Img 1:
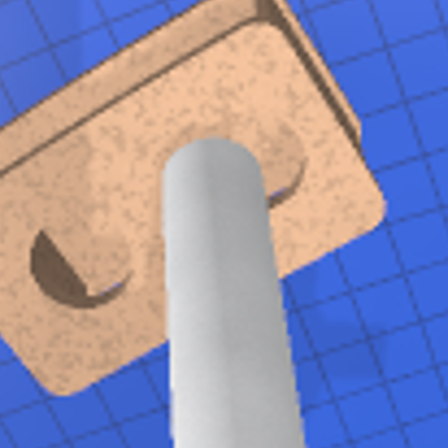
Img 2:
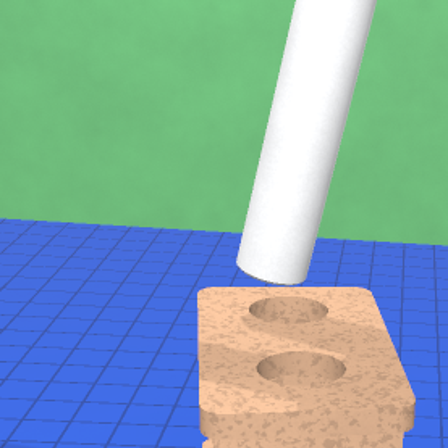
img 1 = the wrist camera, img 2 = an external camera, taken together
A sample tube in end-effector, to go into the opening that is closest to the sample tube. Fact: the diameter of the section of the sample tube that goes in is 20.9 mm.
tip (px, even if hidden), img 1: [211, 177]
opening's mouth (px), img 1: [251, 162]
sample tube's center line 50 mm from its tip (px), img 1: [227, 328]
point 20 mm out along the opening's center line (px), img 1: [252, 194]
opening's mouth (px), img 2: [288, 309]
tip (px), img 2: [270, 272]
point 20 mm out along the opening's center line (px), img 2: [289, 247]
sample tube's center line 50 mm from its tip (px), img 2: [309, 111]
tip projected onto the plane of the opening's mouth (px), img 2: [270, 316]
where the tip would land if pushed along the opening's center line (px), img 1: [213, 155]
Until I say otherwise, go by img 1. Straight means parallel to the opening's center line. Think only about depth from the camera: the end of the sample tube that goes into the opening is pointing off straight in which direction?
Toward the camera
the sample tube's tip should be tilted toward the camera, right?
no
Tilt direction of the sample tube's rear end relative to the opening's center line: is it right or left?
right
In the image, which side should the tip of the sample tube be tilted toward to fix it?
Right
